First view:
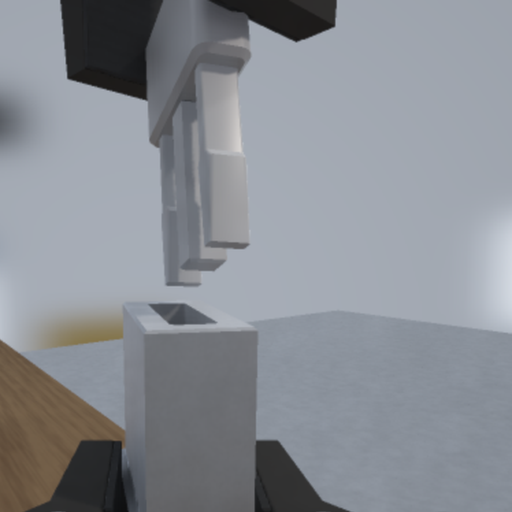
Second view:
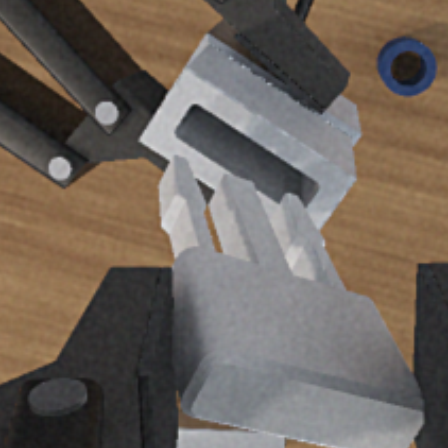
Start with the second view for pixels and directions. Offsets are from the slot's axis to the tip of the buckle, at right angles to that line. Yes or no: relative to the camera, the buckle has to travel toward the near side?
Yes

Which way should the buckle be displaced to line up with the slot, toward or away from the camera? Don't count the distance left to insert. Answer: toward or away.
toward

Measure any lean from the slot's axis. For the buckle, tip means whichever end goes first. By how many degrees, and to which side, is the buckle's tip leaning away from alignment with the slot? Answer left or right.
20 degrees, left

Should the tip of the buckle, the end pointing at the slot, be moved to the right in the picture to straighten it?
Yes

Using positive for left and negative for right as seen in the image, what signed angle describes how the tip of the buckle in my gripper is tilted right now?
20°

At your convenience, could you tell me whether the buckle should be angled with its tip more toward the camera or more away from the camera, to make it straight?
Away

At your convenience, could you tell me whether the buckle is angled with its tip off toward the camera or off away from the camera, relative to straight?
Toward

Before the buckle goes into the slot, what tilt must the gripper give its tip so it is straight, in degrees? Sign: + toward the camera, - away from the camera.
-7°

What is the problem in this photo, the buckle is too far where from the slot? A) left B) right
A

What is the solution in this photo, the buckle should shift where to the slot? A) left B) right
B

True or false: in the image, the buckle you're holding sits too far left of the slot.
True

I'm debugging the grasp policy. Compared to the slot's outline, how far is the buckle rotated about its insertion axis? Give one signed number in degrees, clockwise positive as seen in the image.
-8°

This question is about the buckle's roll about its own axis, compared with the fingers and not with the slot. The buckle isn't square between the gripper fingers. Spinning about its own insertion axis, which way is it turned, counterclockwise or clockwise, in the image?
clockwise
